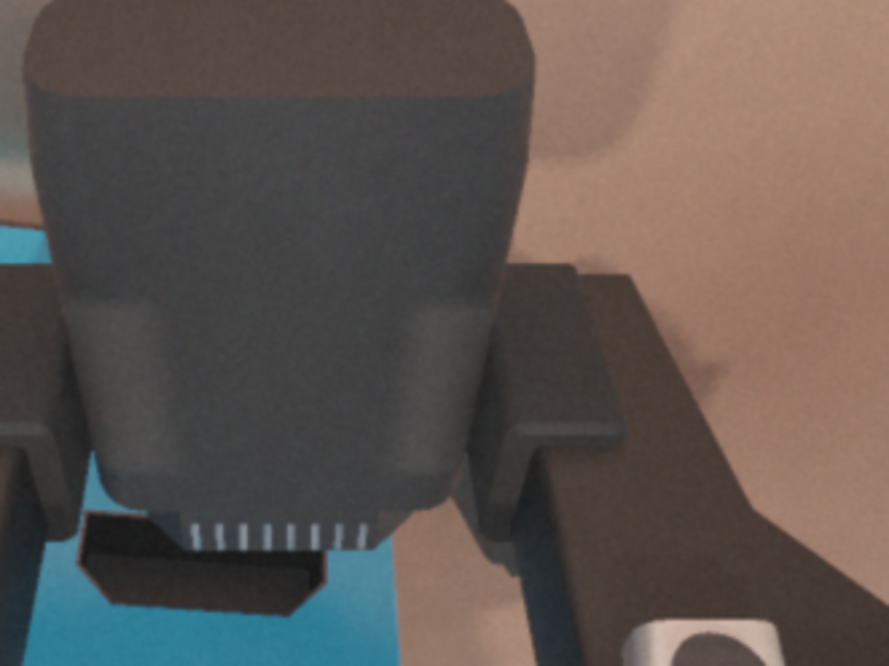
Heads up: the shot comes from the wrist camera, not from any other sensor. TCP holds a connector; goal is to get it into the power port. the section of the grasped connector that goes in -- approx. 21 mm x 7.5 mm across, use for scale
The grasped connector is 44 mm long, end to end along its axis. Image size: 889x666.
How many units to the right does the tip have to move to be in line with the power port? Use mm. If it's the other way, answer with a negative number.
-5.0
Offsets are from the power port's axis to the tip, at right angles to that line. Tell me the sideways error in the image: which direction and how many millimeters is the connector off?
Right, 5.0 mm
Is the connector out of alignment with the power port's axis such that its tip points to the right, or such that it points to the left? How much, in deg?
9 degrees right
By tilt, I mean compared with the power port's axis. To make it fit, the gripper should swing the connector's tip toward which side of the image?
Left
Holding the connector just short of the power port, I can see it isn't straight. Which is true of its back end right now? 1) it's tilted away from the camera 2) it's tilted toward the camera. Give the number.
1
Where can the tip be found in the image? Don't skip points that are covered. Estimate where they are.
(279, 509)
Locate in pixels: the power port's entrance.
(203, 563)
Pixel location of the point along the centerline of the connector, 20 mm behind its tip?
(279, 345)
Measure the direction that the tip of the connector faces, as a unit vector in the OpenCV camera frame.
[0.00, 0.74, 0.67]
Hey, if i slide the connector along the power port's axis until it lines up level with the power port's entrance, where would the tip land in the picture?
(261, 568)
